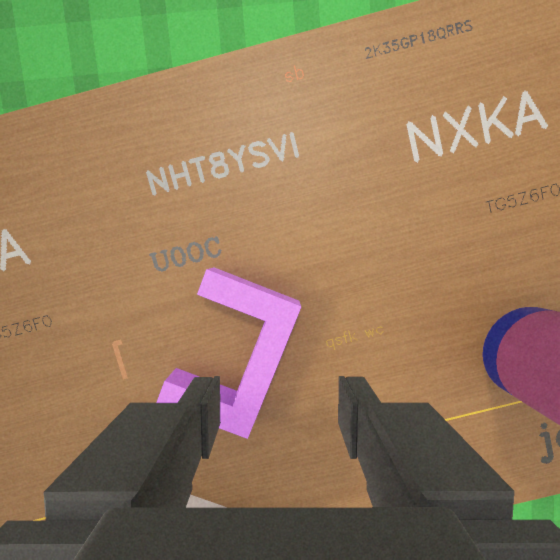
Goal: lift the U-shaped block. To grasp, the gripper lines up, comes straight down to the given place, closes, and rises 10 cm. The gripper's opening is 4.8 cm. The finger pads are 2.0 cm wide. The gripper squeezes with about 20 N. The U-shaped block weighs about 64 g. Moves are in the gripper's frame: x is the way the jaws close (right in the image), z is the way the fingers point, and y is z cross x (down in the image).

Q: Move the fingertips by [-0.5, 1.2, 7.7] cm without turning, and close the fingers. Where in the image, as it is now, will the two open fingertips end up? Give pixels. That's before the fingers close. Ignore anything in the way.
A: [235, 362] and [309, 362]

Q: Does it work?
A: Yes.
